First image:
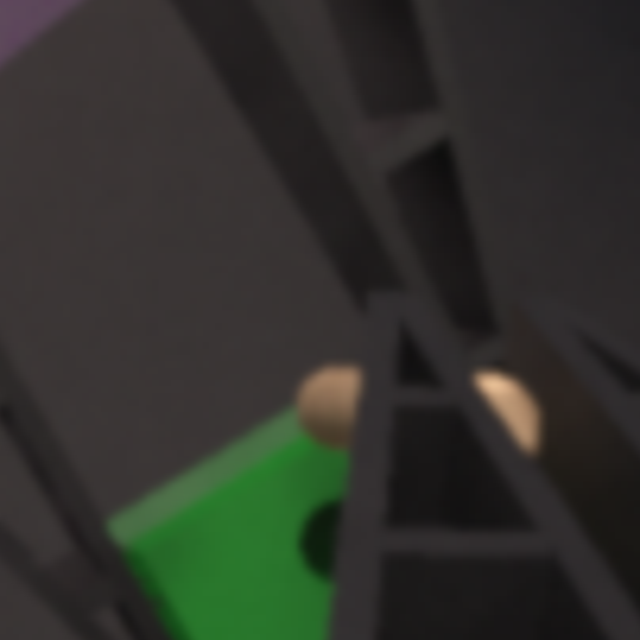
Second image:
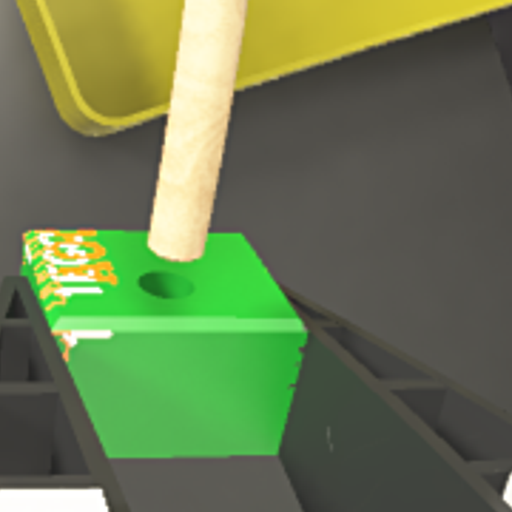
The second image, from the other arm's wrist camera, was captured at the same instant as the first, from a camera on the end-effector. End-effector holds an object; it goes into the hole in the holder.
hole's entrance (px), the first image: (340, 541)
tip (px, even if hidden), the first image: (333, 408)
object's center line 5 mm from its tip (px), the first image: (345, 410)
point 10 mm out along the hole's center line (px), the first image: (367, 550)
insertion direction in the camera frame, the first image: [-0.05, -0.06, 1.00]
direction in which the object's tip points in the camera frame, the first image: [-0.01, -0.07, 1.00]
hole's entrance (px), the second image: (166, 284)
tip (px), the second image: (174, 251)
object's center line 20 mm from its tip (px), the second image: (202, 91)
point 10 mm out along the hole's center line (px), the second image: (176, 217)
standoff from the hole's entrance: 11.0 mm
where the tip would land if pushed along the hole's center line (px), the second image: (162, 331)
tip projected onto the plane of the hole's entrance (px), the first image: (305, 406)

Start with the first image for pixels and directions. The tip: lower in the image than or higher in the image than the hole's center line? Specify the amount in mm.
12.2 mm higher

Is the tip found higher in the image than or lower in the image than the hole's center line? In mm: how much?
12.2 mm higher

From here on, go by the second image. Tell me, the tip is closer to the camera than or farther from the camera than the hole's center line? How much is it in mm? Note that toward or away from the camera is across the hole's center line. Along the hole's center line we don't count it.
12.7 mm closer

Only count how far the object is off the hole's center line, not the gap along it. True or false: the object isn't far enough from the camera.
True
